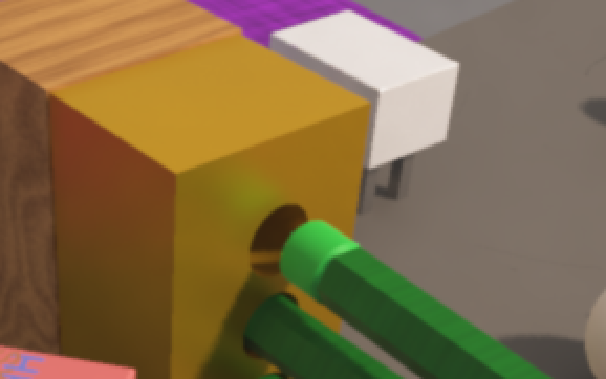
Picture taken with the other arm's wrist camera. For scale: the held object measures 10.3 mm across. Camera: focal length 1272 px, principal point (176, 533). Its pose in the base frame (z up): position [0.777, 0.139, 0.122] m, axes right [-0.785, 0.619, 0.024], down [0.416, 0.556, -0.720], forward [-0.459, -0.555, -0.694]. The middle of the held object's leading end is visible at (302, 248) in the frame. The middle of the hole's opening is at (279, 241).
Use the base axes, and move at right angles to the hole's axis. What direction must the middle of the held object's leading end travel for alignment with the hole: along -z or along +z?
+z
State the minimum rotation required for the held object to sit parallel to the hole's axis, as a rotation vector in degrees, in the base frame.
[0, 0, 4]
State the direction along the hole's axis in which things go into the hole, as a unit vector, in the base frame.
[0.00, -1.00, 0.00]
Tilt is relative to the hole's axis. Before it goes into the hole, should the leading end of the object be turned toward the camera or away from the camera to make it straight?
toward
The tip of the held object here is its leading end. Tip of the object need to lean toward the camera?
Yes
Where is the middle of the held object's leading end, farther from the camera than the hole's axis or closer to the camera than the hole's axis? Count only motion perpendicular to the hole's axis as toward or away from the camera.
Farther
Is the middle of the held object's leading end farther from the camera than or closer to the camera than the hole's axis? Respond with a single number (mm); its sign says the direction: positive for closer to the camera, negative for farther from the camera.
-2.1
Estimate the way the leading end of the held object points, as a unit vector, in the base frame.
[-0.07, -1.00, 0.00]
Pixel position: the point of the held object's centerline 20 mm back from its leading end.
(388, 310)
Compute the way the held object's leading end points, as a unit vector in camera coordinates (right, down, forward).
[-0.56, -0.58, 0.59]
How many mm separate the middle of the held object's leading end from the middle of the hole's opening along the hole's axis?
3.0 mm
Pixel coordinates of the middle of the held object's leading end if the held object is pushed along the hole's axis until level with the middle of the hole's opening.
(289, 240)
